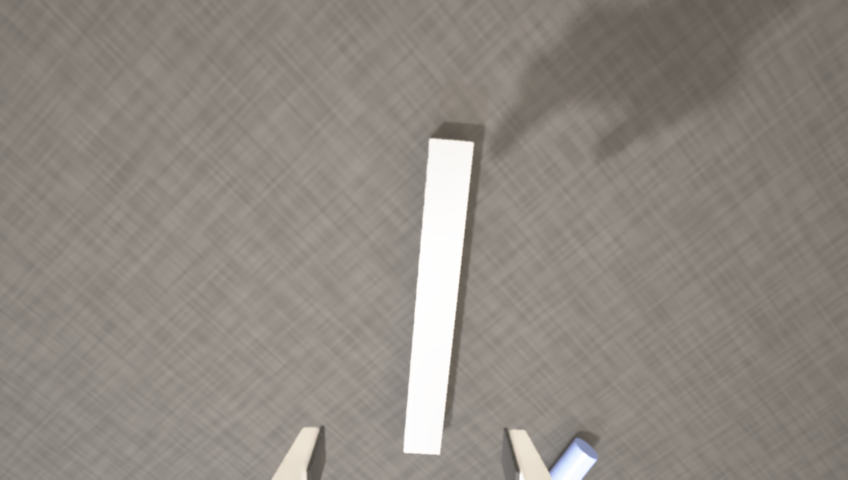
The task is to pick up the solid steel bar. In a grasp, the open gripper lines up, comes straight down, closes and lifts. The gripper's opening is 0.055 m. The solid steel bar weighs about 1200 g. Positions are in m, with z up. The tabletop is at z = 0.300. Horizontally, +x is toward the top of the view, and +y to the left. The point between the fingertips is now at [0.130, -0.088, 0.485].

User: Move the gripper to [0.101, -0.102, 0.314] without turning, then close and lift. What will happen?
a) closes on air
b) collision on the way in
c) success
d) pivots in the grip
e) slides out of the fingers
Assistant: c
